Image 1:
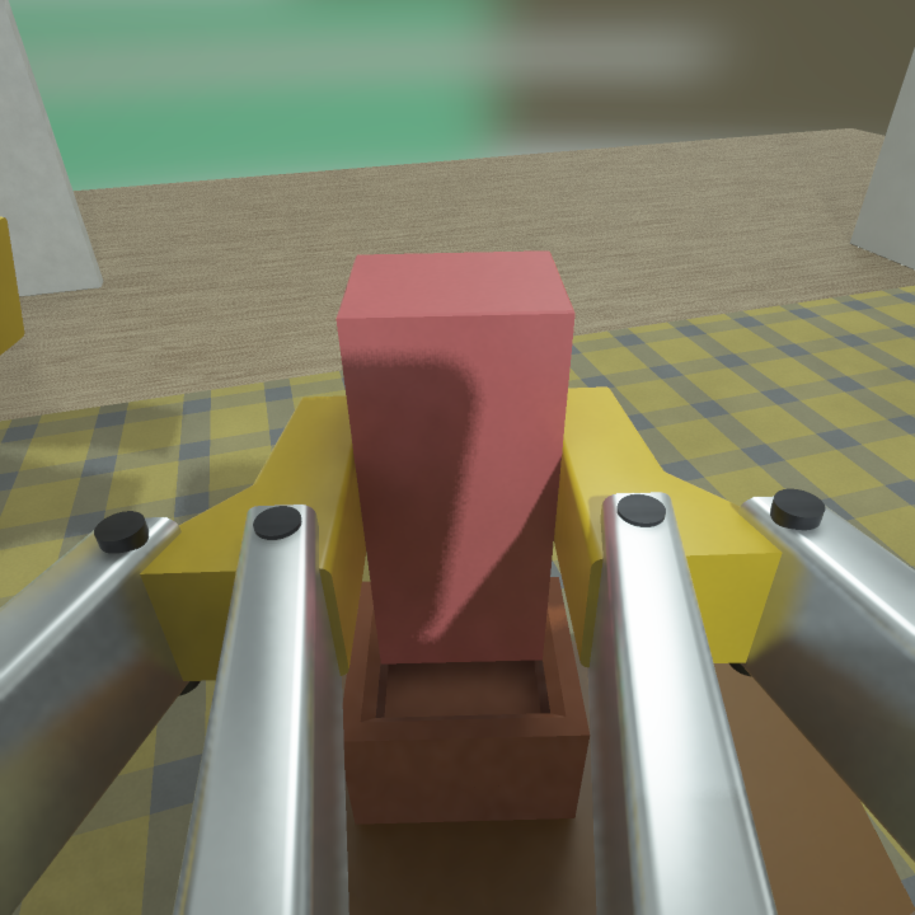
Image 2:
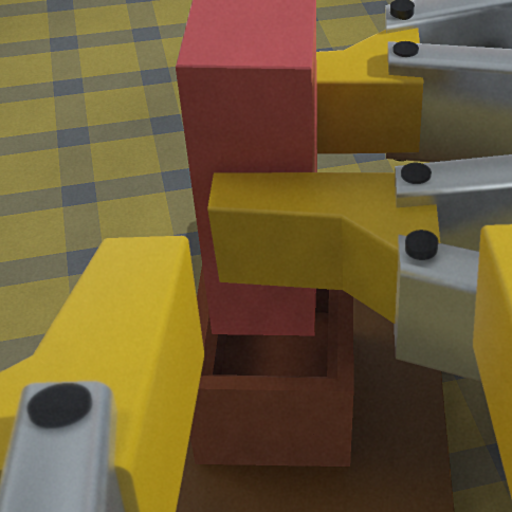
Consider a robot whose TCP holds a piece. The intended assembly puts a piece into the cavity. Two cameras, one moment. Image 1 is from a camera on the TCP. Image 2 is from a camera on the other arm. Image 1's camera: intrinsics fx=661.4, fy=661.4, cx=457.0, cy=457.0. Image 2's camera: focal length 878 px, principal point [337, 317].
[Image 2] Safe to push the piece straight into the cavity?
Yes. It's lined up and straight, so guide it straight in.

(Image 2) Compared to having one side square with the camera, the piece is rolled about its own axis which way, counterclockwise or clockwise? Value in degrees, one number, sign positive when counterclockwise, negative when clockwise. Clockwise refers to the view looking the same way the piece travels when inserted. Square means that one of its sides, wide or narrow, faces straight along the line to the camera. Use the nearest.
-6
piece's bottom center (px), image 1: [460, 614]
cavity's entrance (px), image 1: [461, 649]
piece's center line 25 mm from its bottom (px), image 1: [458, 494]
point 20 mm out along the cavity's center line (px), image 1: [459, 564]
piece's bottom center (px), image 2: [267, 289]
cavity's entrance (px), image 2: [273, 317]
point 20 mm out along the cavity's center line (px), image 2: [269, 243]
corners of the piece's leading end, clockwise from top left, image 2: [224, 247], [317, 248], [314, 336], [212, 335]
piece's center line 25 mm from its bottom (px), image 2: [260, 188]
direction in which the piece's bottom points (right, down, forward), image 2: [-0.01, 0.69, 0.73]
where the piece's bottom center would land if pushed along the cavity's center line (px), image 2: [269, 317]
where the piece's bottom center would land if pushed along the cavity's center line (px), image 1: [461, 645]

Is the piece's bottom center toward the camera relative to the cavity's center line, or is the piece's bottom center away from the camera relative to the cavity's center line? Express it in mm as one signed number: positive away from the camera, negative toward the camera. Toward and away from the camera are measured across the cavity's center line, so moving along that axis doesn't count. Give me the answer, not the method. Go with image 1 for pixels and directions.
1

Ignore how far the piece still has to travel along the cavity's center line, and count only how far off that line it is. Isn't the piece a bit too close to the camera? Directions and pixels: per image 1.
No
